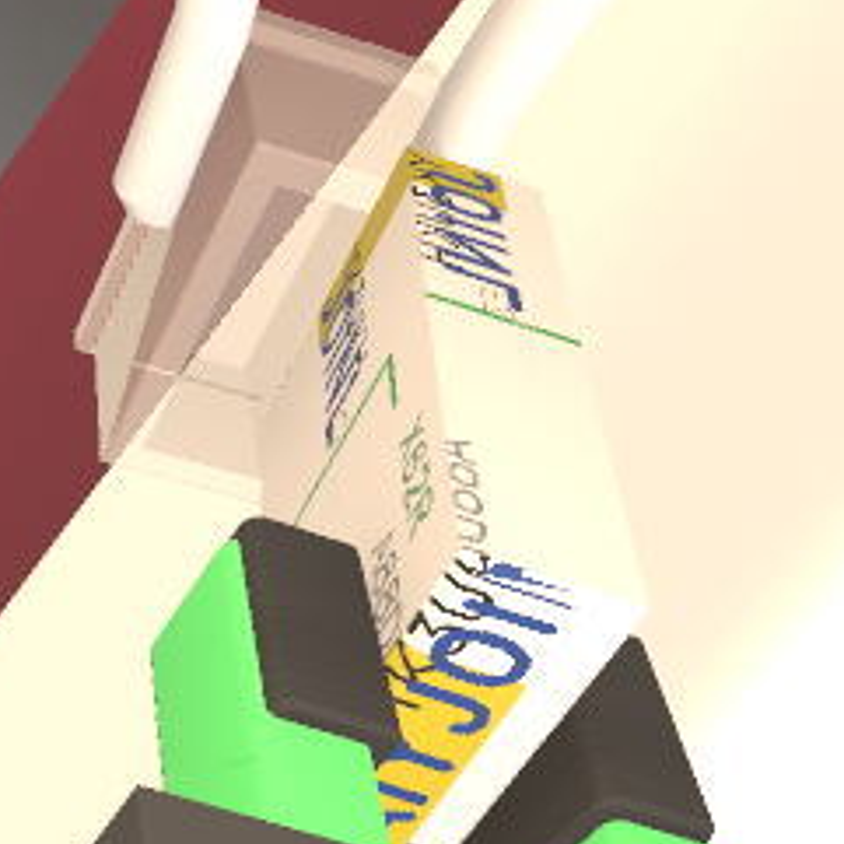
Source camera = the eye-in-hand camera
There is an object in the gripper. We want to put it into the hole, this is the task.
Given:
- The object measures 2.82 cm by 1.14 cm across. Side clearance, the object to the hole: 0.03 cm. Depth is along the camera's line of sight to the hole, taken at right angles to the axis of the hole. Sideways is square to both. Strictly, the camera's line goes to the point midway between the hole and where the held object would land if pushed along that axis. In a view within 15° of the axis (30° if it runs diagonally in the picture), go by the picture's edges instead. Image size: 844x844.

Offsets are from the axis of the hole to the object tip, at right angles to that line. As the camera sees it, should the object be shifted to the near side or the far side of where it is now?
the far side

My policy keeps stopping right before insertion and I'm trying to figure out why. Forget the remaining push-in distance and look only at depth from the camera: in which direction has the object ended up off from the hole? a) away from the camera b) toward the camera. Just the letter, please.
b

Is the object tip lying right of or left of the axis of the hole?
right

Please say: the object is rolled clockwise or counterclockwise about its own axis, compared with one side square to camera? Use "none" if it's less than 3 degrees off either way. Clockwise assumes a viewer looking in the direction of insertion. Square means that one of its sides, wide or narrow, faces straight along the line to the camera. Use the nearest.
clockwise

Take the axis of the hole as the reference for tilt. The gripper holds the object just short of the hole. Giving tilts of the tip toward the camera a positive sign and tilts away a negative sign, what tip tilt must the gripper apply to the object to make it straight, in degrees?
+4°

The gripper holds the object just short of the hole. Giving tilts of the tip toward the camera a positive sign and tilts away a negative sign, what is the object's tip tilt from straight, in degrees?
-4°

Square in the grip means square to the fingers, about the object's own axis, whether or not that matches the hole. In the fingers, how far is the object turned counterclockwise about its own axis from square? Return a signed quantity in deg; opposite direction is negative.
+6

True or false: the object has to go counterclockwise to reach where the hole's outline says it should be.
False.

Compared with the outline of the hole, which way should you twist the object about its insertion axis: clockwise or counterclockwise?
Twist it clockwise.

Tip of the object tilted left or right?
Right

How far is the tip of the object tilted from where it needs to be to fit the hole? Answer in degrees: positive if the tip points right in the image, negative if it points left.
+5°

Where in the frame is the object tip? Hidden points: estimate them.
(392, 308)

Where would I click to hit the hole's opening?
(268, 343)

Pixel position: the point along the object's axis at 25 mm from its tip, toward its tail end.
(410, 482)

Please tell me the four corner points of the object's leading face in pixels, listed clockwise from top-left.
(410, 153), (525, 191), (376, 444), (274, 411)

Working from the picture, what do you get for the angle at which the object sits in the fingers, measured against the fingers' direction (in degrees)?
8

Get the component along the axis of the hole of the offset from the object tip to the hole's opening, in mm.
1.5

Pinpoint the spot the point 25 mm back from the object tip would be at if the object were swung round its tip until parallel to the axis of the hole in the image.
(445, 496)

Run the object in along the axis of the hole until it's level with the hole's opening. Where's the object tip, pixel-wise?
(389, 298)

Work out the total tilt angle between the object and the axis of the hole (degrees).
7
